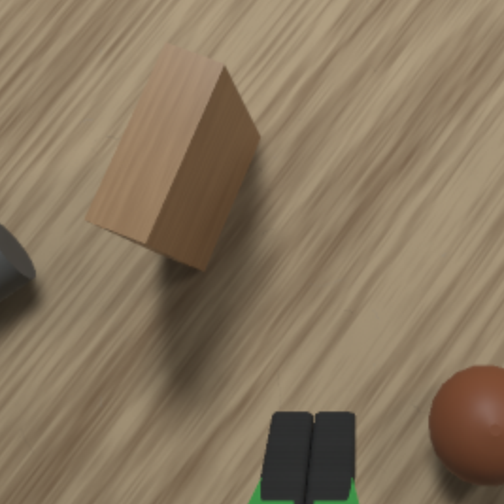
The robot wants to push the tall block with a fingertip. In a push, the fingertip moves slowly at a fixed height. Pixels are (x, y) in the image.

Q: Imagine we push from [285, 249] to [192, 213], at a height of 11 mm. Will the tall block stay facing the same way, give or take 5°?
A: No.
